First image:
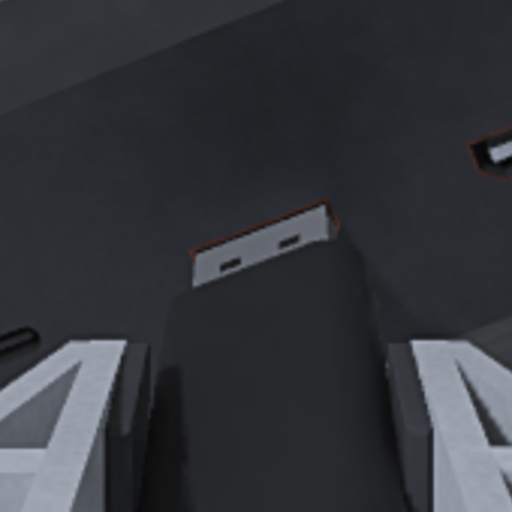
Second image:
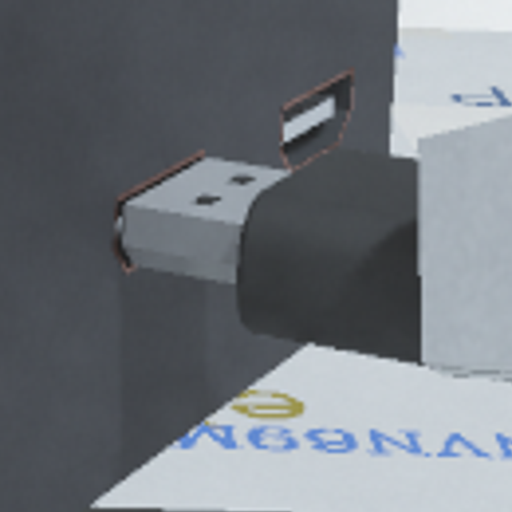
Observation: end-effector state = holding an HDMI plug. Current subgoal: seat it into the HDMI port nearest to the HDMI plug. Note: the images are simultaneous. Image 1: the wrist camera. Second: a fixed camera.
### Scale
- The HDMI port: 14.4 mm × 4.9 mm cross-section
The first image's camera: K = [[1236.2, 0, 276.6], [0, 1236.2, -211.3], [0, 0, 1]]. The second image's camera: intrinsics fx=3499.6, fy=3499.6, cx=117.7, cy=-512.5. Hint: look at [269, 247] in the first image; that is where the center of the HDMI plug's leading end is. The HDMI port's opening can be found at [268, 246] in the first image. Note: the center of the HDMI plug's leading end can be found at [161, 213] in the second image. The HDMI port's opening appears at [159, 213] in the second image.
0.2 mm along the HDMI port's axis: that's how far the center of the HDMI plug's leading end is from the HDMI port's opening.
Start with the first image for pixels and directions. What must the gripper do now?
It's lined up and straight, so slide it straight in.
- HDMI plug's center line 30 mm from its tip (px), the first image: [268, 472]
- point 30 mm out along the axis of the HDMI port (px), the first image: [268, 471]
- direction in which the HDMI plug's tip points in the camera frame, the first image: [-0.01, -0.21, 0.98]
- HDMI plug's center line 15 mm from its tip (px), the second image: [377, 251]
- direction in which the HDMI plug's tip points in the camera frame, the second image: [-0.91, -0.08, 0.40]
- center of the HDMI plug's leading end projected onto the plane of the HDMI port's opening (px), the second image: [159, 212]
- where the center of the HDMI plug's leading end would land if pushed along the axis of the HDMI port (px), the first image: [269, 246]
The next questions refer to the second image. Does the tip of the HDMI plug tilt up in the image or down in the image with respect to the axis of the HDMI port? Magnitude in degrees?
0°
